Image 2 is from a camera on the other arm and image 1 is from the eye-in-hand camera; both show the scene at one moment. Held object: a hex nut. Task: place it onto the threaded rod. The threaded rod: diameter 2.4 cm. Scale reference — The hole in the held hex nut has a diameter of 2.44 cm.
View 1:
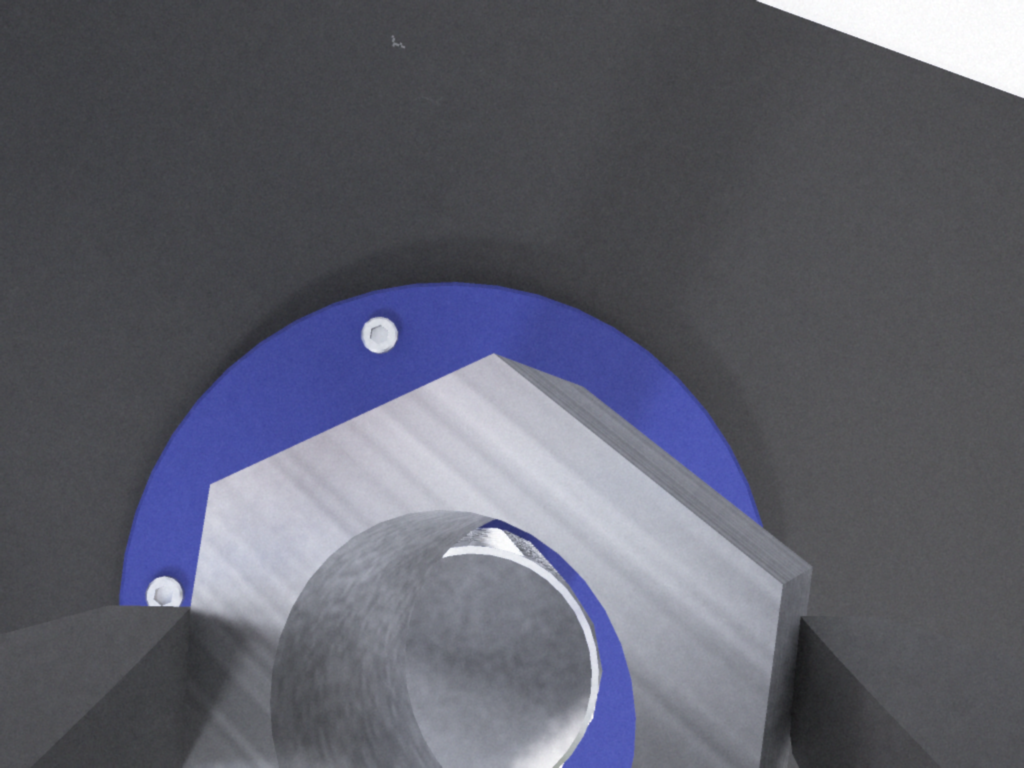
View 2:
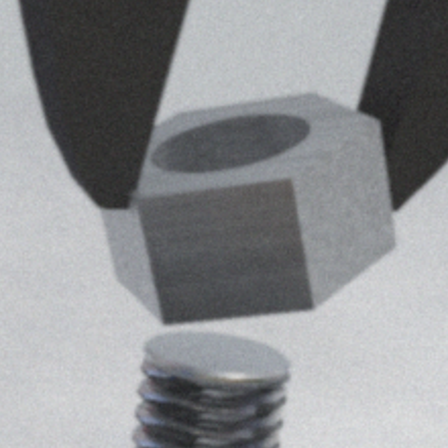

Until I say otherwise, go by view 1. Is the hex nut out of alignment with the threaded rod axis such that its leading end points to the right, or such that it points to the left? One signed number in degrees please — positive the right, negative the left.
21
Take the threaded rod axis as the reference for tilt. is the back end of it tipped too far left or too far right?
left
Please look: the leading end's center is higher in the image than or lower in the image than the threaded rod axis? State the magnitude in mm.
Higher, 3 mm
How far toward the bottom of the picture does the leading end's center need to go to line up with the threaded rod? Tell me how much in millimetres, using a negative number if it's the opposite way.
3
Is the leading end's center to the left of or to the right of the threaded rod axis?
Right
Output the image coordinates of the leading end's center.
(545, 665)
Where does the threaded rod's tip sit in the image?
(472, 674)
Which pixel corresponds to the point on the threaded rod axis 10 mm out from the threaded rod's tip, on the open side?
(469, 693)
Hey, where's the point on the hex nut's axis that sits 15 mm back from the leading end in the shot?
(474, 695)
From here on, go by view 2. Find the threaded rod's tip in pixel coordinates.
(217, 351)
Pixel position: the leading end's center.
(252, 264)
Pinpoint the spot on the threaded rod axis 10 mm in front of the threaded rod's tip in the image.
(225, 289)
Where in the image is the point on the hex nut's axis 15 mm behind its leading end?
(235, 175)
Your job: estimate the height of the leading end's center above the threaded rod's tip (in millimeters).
13 mm
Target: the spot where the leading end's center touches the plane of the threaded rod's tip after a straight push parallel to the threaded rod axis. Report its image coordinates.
(241, 344)
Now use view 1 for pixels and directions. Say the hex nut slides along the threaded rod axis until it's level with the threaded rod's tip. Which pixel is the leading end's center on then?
(539, 644)
